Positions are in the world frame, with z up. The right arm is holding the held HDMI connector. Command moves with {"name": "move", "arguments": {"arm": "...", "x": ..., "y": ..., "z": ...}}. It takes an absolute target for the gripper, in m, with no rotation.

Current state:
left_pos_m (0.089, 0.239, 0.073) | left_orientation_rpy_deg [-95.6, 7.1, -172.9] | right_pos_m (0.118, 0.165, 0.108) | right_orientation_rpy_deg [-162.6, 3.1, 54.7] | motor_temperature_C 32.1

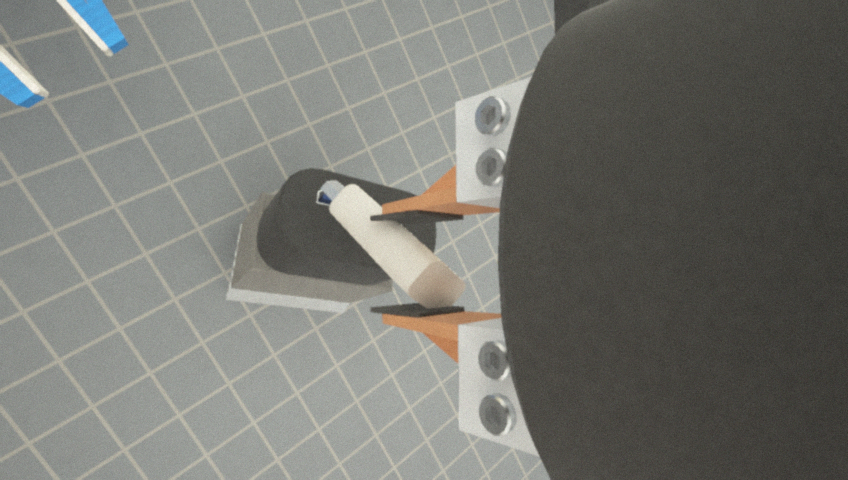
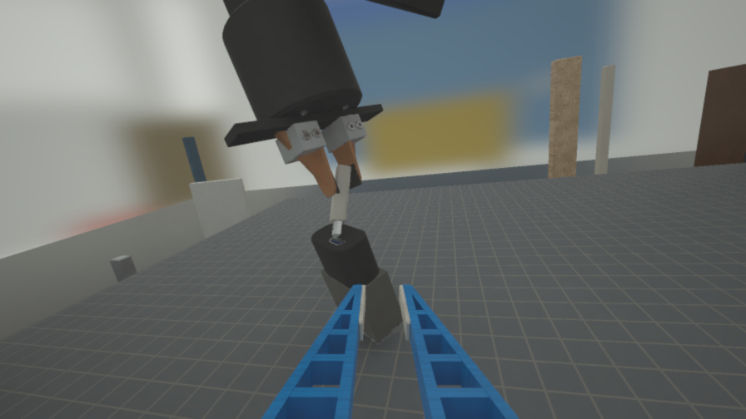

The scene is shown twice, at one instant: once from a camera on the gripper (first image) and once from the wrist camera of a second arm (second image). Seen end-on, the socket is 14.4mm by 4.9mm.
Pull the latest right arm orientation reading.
[-162.6, 3.1, 54.7]
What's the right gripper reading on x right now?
0.118 m
